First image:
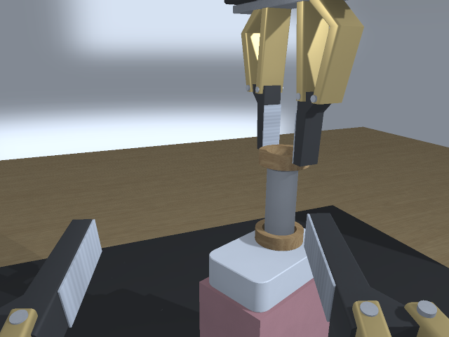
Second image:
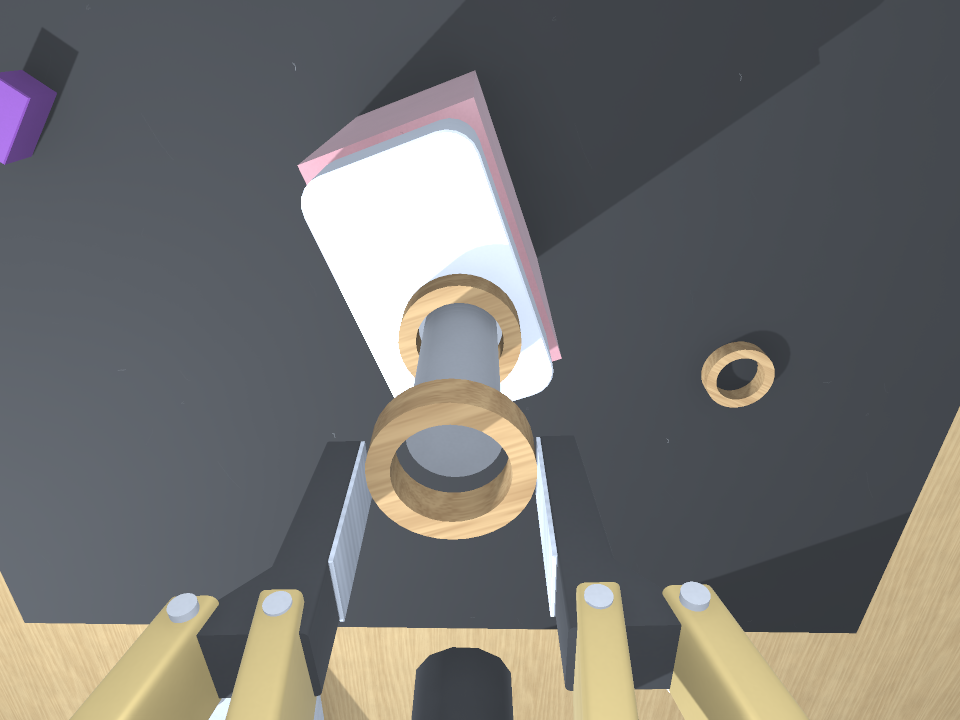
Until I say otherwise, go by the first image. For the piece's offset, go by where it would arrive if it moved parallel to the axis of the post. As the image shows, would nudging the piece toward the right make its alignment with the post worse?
Yes

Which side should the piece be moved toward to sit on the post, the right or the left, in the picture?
left

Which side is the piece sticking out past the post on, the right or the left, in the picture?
right
